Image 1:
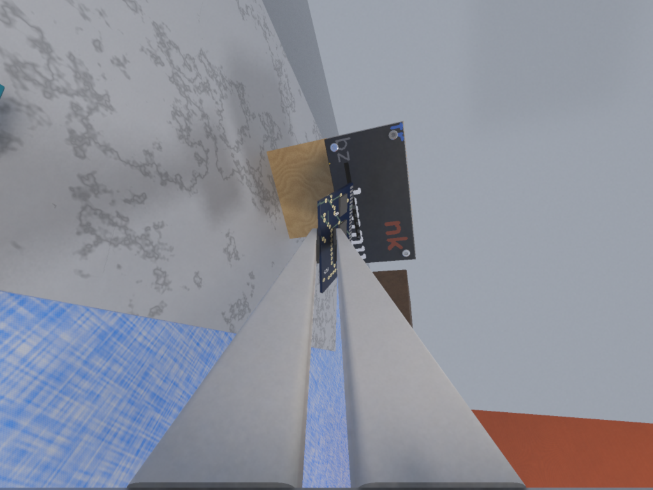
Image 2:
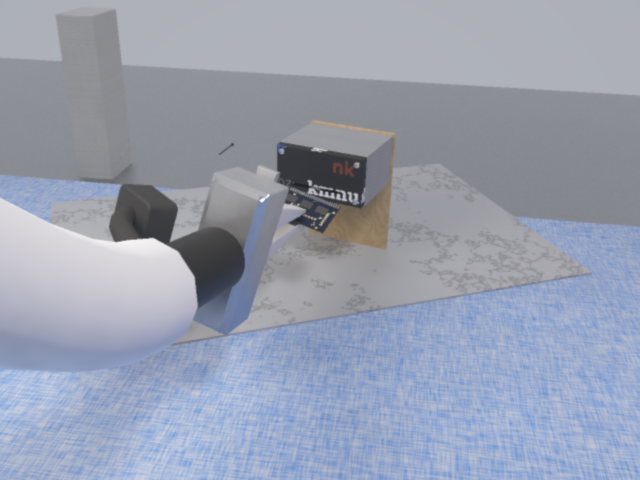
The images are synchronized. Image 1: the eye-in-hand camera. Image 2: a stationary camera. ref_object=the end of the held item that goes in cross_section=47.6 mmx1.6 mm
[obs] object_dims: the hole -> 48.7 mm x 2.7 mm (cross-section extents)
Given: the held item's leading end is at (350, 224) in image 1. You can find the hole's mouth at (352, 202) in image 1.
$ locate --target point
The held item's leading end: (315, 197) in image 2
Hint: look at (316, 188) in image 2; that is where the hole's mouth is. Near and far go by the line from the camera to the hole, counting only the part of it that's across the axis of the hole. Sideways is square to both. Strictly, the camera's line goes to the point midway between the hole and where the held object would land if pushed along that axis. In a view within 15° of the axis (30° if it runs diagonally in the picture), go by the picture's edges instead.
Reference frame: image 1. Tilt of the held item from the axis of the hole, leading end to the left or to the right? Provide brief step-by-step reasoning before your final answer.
Leading end at (350, 224)
30 mm back along its center line: (326, 245)
If it were straight, that would be at (340, 244)
The difference has a component of 11.9 px to the left
At about 2.11 px/mm, that's 11.9 / 2.11 = 5.6 mm
Its back end leans asin(5.6 / 30) = 11° that way, so its leading end points to the right
Answer: Right
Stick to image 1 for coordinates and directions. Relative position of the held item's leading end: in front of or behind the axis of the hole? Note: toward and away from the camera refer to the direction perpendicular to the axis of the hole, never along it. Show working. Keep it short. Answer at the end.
Image 1: leading end at (350, 224), hole at (352, 202)
Image 2: leading end at (315, 197), hole at (316, 188)
Let g be the gap along the axis, d the offset away from image 1's camera, and s the offset to the right in image 1
s ≈ 5.1 mm
In image 1 it looks 10.9 mm out along the axis: 0.29 g + 0.96 d - 0.05 s = 10.9
In image 2 it looks 5.4 mm out along the axis: 0.54 g - 0.11 d - 0.83 s = 5.4
Solving: g = 19.0 mm, d = 5.9 mm
Answer: Behind
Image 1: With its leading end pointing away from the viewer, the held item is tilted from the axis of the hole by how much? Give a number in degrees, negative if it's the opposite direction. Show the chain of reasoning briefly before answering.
Leading end at (350, 224)
30 mm back along its center line: (326, 245)
If it were straight, that would be at (340, 244)
The difference has a component of 8.6 px away from the viewer
At about 1.89 px/mm, that's 8.6 / 1.89 = 4.6 mm
Its back end leans asin(4.6 / 30) = 9° that way, so its leading end points toward the viewer
Answer: -9
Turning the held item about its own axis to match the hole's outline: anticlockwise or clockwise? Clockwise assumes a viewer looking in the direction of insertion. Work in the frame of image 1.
Anticlockwise
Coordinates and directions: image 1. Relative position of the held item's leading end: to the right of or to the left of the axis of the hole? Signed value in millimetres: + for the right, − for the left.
5.1
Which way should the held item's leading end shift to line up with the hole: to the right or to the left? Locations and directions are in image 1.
Left
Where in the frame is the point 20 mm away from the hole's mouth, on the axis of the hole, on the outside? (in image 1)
(347, 211)
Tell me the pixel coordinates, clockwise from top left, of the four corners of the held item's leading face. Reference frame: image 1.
(350, 183), (353, 183), (350, 260), (348, 259)
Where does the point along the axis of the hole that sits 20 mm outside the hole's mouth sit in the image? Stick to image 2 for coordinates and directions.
(306, 196)
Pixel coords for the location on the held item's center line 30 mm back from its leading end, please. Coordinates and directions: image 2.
(299, 217)
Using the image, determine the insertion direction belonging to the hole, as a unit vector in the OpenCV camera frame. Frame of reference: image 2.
[0.42, -0.40, 0.81]
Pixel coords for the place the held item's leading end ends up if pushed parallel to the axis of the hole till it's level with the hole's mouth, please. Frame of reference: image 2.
(324, 189)
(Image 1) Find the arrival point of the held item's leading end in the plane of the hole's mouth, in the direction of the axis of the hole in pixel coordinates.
(355, 214)
